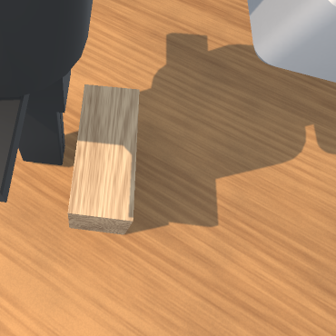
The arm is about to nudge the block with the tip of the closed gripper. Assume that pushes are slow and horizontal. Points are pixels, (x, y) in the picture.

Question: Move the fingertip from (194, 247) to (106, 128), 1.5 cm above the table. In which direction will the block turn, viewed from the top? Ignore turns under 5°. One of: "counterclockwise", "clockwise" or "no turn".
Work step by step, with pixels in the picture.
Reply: In the picture, it goes mostly up.
The center of mass is at (104, 159).
The push's line passes right of the center of mass.
Pushing up, right of the center of mass, turns it counterclockwise.
Answer: counterclockwise
